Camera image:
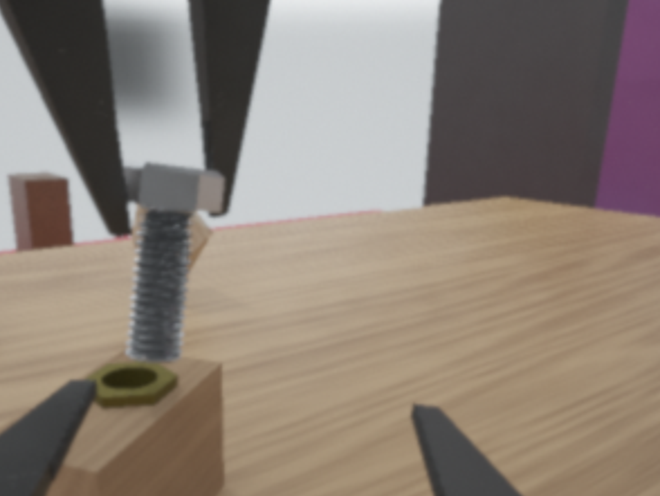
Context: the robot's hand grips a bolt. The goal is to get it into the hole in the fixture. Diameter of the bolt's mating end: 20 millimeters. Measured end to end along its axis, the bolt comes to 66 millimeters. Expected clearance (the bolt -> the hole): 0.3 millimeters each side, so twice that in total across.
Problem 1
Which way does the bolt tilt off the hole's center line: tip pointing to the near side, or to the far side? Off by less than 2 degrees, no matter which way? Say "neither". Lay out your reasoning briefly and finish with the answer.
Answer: If it were straight, the bolt would be seen about 68° from end-on
It's seen about 75° from end-on
Its tail end leans 75 - 68 = 7° to the far side, so its tip points to the near side
Final answer: Near side
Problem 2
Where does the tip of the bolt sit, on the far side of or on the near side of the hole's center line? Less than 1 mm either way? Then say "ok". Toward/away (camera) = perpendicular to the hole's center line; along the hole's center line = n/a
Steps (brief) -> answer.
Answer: Tip at [153, 356], hole at [129, 377]
Gap along the axis ≈ 10.0 mm
Pushed straight in, it lands at [155, 382]
Its miss has a component of 6.9 px to the near side
Scale that way ≈ 1.11 px/mm
Offset = 6.9 / 1.11 = 6.2 mm
Final answer: Near side
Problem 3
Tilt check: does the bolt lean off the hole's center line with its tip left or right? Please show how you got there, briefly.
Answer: Tip at [153, 356]
50 mm back along its center line: [166, 214]
If it were straight, that would be at [146, 215]
The difference has a component of 21.2 px right
At about 3.03 px/mm, that's 21.2 / 3.03 = 7.0 mm
Its tail end leans asin(7.0 / 50) = 8° that way, so its tip points left
Final answer: Left
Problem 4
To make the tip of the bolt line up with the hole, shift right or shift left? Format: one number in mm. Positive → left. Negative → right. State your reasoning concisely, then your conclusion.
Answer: Tip at [153, 356], hole at [129, 377]
Gap along the axis ≈ 10.0 mm
Pushed straight in, it lands at [155, 382]
Its miss has a component of 25.0 px right
Scale that way ≈ 2.82 px/mm
Offset = 25.0 / 2.82 = 8.9 mm
Final answer: 8.9
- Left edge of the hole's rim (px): [100, 380]
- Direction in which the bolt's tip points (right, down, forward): [-0.12, 0.98, 0.18]
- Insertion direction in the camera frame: [0.00, 0.95, 0.30]
